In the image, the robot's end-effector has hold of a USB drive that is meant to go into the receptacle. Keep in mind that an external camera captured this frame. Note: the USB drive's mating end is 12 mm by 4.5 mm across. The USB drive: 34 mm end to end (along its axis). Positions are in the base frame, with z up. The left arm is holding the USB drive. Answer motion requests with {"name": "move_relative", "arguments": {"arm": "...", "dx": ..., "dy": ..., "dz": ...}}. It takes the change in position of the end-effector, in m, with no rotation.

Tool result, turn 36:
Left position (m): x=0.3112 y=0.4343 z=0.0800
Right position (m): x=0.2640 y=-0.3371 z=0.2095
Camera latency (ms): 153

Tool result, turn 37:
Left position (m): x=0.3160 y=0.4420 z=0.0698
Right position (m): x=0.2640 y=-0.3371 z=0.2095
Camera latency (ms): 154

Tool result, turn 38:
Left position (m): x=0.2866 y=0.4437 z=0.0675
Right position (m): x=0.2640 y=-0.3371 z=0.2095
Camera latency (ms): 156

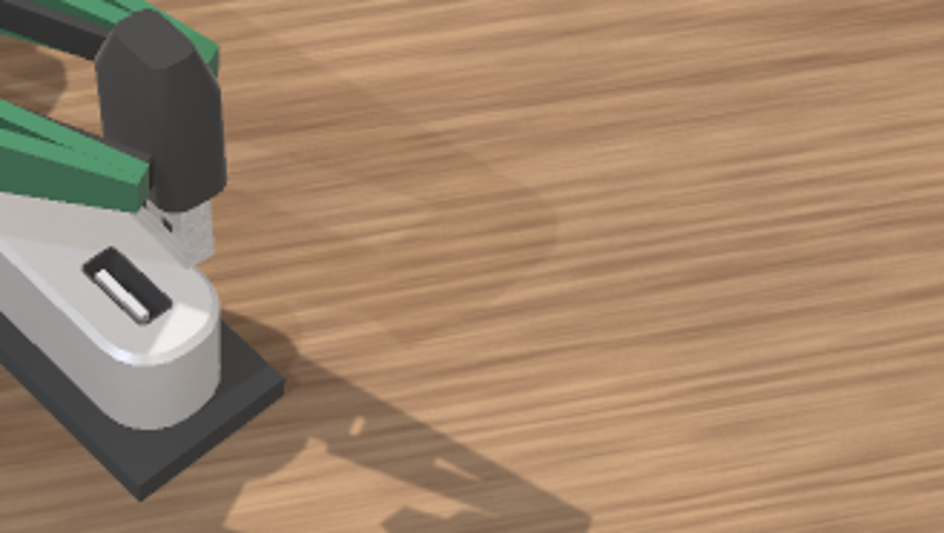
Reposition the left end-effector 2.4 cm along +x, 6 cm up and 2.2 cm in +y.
{"name": "move_relative", "arguments": {"arm": "left", "dx": 0.0240, "dy": 0.0220, "dz": 0.0600}}
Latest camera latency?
156 ms
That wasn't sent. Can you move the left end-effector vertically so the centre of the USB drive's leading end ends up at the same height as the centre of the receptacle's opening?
{"name": "move_relative", "arguments": {"arm": "left", "dx": 0.0000, "dy": 0.0000, "dz": -0.0279}}
